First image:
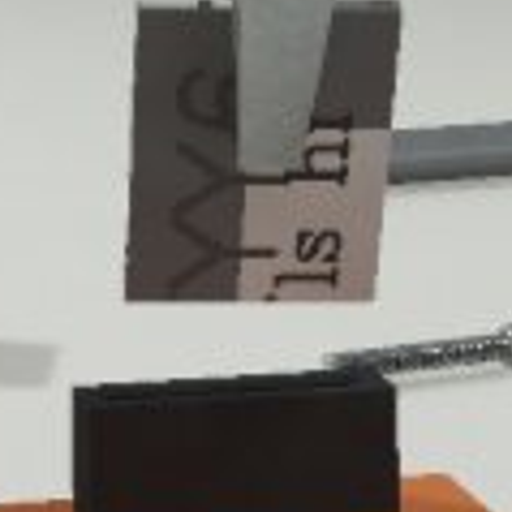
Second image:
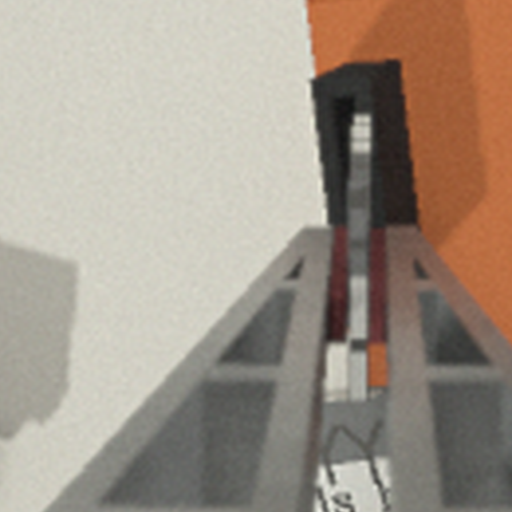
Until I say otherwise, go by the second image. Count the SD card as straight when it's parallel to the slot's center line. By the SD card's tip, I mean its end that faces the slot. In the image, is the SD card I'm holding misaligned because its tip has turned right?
No
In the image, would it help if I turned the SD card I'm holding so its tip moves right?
Yes
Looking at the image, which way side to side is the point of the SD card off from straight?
Left
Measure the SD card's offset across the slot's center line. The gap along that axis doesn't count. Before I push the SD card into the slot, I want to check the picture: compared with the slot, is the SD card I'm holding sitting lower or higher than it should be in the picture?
higher
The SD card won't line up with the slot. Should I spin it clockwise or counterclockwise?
Spin it 8° counterclockwise.
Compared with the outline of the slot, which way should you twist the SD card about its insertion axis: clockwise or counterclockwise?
Twist it counterclockwise.
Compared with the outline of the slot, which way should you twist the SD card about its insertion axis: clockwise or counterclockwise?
Twist it counterclockwise.
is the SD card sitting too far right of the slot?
yes
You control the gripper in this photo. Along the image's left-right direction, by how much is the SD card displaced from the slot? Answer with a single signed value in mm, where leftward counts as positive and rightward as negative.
-5 mm
